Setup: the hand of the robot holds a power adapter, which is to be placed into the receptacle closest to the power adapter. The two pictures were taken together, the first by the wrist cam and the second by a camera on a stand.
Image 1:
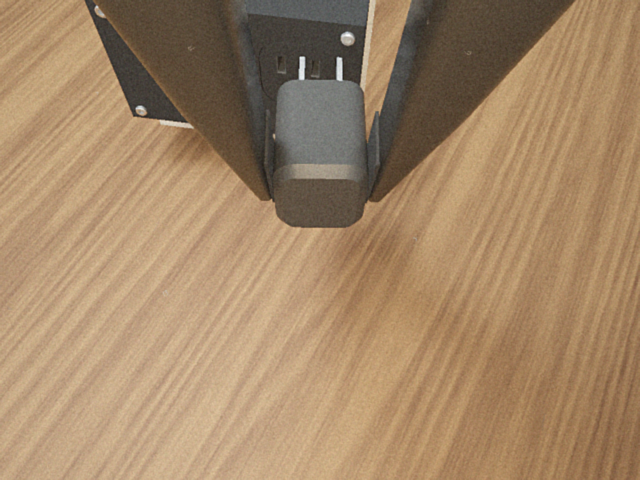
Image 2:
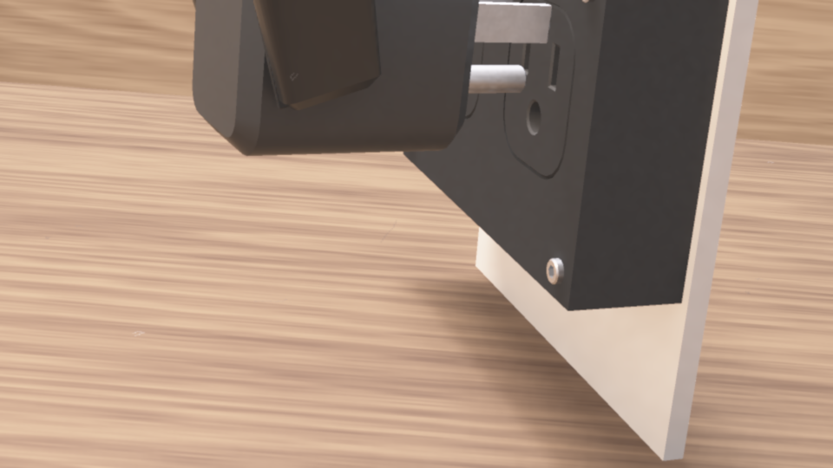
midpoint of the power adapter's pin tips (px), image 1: [320, 75]
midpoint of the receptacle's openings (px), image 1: [298, 77]
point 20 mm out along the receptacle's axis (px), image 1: [289, 117]
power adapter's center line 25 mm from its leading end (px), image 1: [320, 128]
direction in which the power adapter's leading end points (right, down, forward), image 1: [0.00, -0.86, 0.51]
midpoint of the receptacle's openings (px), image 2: [536, 86]
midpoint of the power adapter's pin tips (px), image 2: [525, 46]
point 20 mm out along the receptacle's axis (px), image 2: [434, 86]
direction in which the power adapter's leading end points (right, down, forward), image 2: [0.89, -0.06, 0.45]
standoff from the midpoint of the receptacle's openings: 7.3 mm
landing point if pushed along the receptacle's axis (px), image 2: [563, 46]
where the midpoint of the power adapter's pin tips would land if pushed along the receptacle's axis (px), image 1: [323, 60]
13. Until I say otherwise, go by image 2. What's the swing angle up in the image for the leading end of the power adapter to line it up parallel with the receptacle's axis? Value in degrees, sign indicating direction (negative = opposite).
0
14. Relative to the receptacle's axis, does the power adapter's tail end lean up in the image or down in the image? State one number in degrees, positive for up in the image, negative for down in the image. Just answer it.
0
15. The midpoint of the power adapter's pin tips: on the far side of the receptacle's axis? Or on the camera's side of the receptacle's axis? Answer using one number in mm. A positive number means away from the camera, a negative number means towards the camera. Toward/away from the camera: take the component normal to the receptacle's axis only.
-11.2
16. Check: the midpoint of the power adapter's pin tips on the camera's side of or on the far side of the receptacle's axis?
camera's side
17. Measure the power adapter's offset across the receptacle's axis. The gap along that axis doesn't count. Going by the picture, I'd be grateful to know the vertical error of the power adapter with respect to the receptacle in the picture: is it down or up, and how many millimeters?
Up, 7.2 mm
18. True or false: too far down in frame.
False
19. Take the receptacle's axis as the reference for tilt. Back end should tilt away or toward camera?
away
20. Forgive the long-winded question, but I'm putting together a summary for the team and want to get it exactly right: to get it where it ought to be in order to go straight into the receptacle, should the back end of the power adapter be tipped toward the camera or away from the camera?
Away
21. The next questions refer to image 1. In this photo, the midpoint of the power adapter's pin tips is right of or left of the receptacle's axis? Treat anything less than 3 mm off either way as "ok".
right
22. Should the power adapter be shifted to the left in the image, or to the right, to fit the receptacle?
It should be shifted to the left.
